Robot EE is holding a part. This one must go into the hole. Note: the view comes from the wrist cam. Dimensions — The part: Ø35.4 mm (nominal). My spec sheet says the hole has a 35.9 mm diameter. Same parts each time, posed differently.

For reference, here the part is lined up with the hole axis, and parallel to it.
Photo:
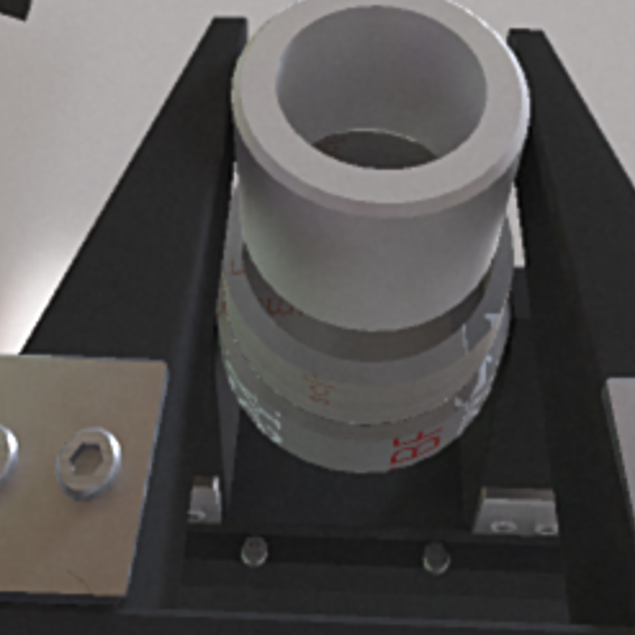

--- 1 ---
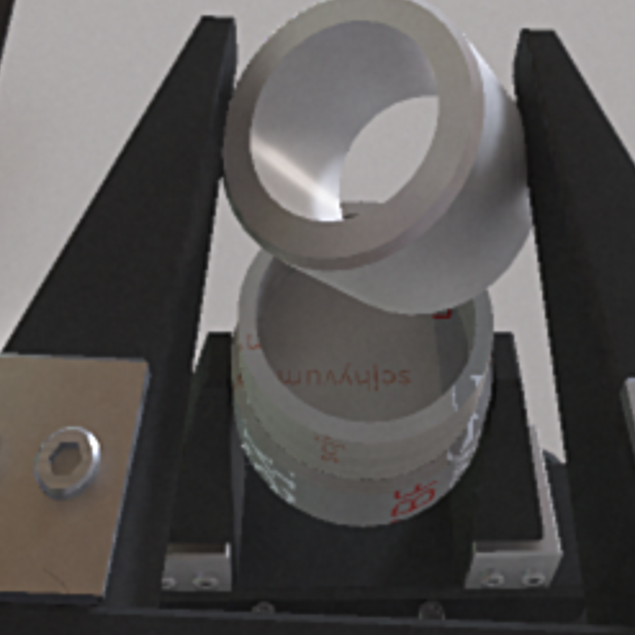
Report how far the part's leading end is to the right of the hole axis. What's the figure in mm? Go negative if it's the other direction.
6

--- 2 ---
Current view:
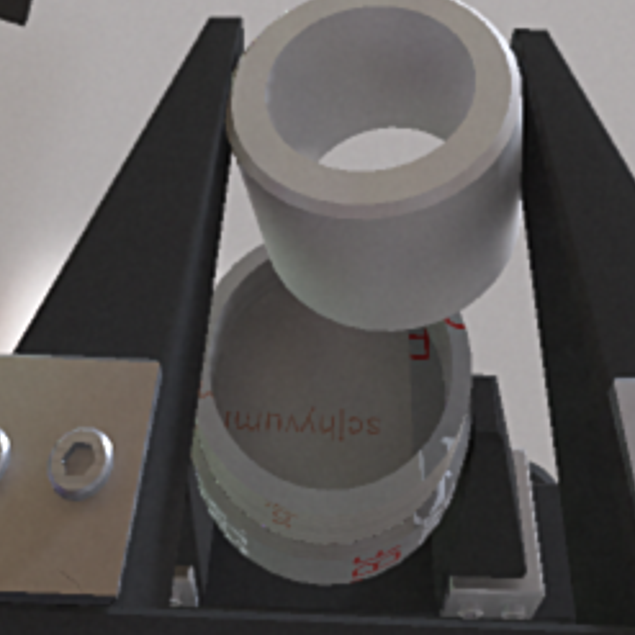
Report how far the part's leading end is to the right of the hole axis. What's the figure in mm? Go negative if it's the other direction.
6
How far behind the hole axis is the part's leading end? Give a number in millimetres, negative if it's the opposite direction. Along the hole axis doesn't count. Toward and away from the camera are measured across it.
9
